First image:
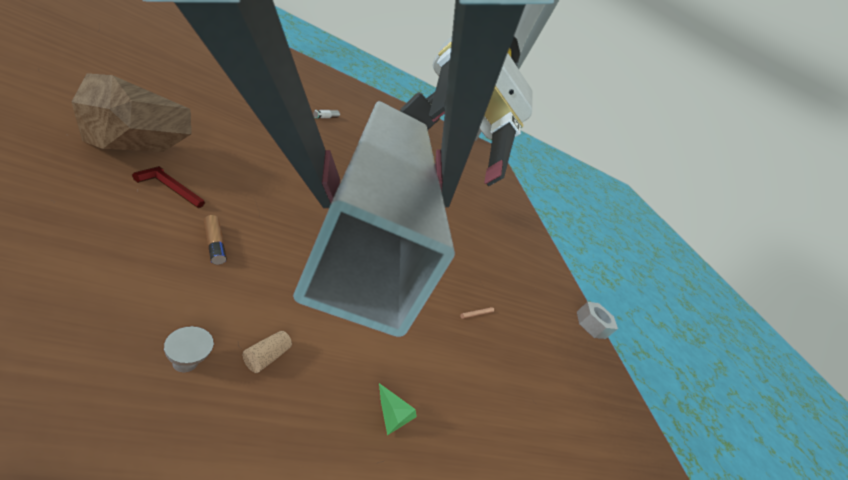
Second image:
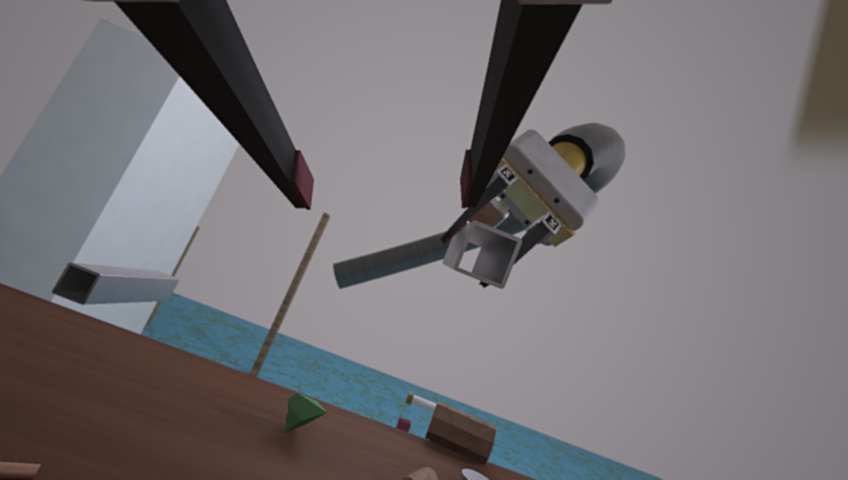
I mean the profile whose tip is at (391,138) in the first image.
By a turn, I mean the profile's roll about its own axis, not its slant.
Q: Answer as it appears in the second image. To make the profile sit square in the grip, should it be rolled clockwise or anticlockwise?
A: clockwise
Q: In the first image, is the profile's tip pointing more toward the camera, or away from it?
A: away
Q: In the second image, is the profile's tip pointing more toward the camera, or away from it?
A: toward
